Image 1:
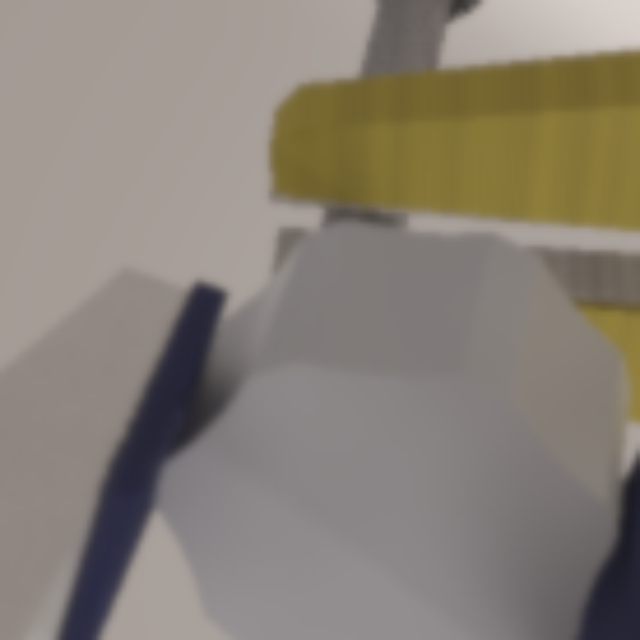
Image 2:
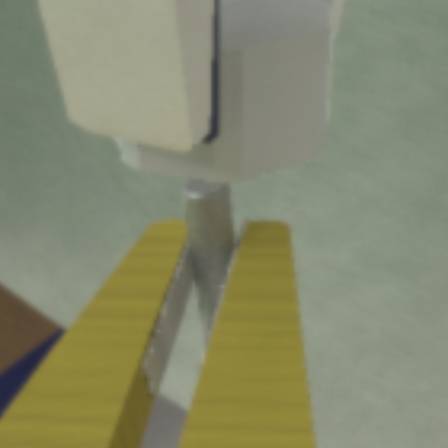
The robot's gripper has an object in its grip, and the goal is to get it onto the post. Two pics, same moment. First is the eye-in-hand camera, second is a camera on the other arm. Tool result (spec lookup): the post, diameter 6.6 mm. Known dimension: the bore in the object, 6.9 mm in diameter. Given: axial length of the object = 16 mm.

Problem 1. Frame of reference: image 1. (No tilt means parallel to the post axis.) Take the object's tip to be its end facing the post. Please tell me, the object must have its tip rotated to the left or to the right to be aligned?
To the left.
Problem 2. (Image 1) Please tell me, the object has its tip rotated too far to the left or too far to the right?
Too far to the right.
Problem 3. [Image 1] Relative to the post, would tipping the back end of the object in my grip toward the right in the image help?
Yes
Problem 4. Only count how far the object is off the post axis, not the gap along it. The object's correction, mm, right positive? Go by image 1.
-6.8 mm
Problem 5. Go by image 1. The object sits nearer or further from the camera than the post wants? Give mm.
Nearer, 5.7 mm.
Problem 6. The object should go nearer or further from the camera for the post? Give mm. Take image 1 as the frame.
Further, 5.7 mm.
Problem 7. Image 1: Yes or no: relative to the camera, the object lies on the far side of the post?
No
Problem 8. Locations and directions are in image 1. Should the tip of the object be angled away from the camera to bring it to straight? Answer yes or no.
no
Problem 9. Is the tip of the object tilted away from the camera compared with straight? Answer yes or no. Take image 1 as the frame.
yes
